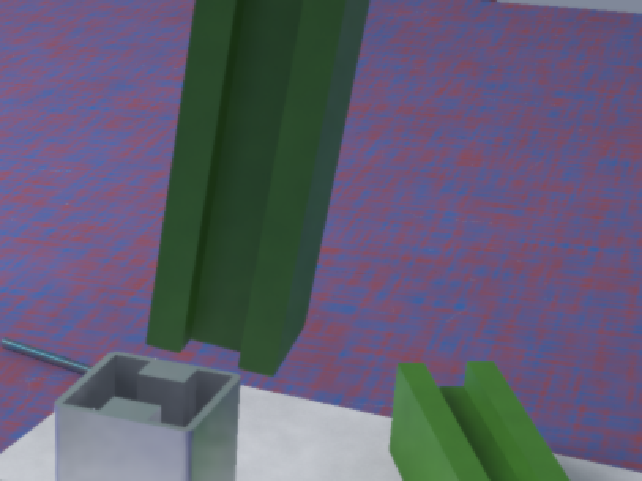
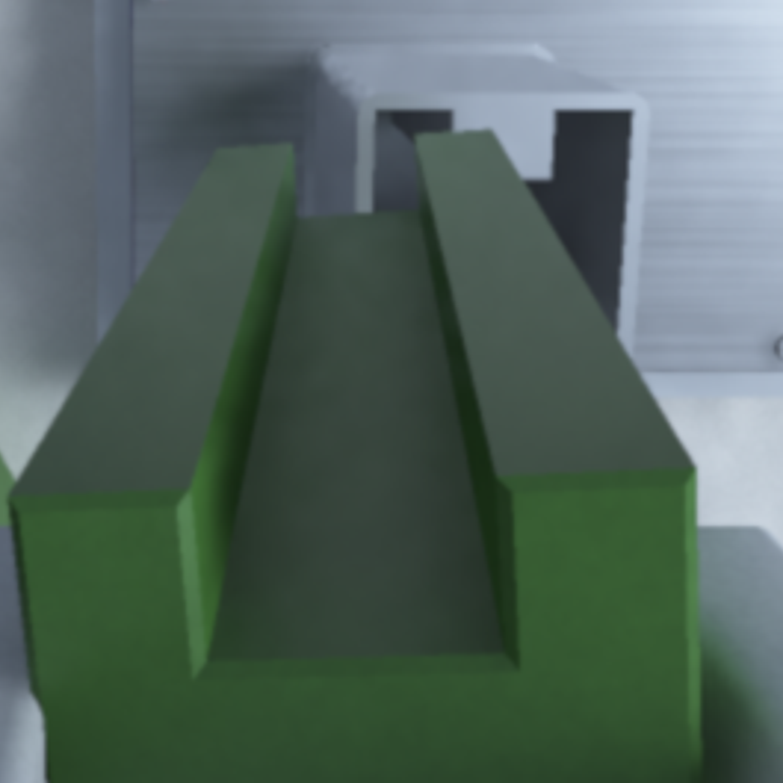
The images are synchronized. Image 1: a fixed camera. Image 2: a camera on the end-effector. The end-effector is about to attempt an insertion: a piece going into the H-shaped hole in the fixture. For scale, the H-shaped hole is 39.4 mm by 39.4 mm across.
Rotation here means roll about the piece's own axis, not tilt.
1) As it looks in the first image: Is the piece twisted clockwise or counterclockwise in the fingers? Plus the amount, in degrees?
5 degrees counterclockwise
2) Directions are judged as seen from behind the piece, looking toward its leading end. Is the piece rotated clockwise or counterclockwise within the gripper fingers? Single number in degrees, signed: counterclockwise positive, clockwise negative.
5
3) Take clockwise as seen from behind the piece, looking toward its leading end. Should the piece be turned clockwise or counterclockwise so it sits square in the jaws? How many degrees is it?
5 degrees clockwise
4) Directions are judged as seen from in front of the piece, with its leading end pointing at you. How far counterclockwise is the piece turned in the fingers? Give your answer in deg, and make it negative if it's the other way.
-5
